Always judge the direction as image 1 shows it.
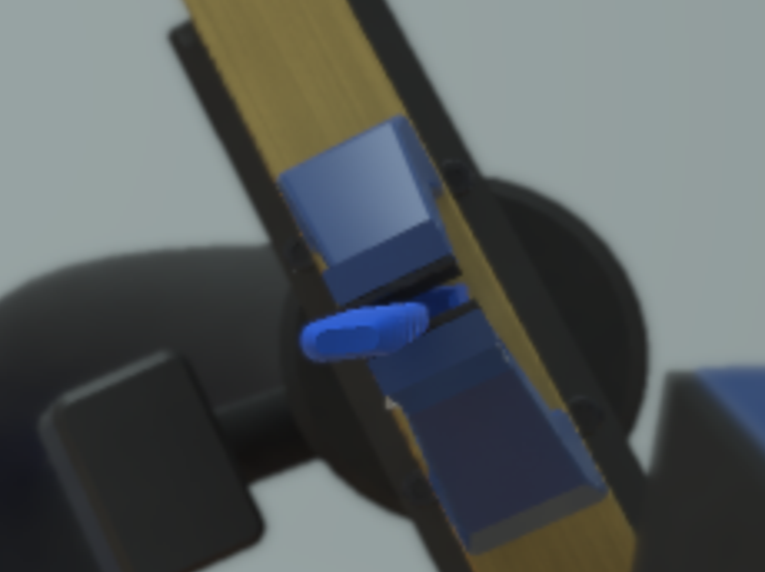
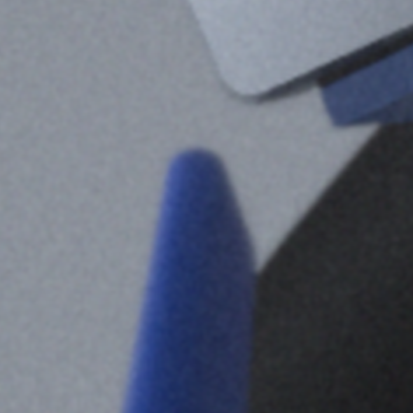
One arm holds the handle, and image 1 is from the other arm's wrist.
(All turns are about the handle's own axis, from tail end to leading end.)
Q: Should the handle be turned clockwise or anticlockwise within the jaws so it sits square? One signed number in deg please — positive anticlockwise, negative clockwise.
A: 19
